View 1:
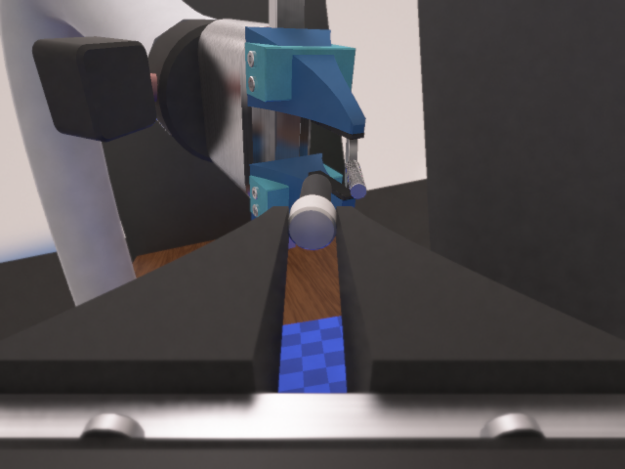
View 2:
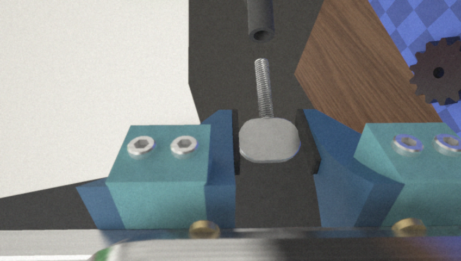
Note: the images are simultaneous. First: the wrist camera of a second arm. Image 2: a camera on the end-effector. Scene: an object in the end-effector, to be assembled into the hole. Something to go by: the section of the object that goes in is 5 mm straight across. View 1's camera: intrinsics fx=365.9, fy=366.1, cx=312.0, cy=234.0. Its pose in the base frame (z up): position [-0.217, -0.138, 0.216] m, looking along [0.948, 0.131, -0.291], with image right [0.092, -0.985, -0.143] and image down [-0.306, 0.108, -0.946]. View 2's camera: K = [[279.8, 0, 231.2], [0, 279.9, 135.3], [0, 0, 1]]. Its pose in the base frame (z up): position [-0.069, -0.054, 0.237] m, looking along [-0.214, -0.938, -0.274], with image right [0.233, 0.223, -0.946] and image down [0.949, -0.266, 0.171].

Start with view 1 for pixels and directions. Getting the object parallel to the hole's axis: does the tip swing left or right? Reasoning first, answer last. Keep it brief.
Tip at (358, 191)
30 mm back along its center line: (350, 159)
If it were straight, that would be at (354, 157)
The difference has a component of 3.6 px left
At about 2.81 px/mm, that's 3.6 / 2.81 = 1.3 mm
Its rear end leans asin(1.3 / 30) = 2° that way, so its tip points right
Final answer: left
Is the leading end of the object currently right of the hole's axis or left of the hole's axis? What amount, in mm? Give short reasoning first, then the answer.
Tip at (358, 191), hole at (316, 187)
Gap along the axis ≈ 2.4 mm
Pushed straight in, it lands at (358, 194)
Its miss has a component of 42.1 px right
Scale that way ≈ 3.57 px/mm
Offset = 42.1 / 3.57 = 11.8 mm
Final answer: 11.8 mm right
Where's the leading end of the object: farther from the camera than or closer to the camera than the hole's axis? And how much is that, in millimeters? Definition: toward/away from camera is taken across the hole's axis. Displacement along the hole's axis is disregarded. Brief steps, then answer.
View 1: tip at (358, 191), hole at (316, 187)
View 2: tip at (261, 61), hole at (261, 35)
Let g be the gap along the axis, d the offset away from view 1's camera, and s the offset to the right in view 1
s ≈ 11.8 mm
In view 1 it looks 0.5 mm out along the axis: 0.4 g - 0.91 d + 0.13 s = 0.5
In view 2 it looks 8.8 mm out along the axis: 0.82 g + 0.14 d + 0.56 s = 8.8
Solving: g = 2.3 mm, d = 2.1 mm
Final answer: 2.1 mm farther
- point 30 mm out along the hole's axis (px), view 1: (320, 154)
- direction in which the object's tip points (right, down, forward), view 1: [-0.02, 0.49, -0.87]
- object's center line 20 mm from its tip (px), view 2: (266, 113)
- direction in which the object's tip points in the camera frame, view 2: [-0.05, -0.95, 0.31]
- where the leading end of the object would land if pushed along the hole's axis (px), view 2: (261, 55)
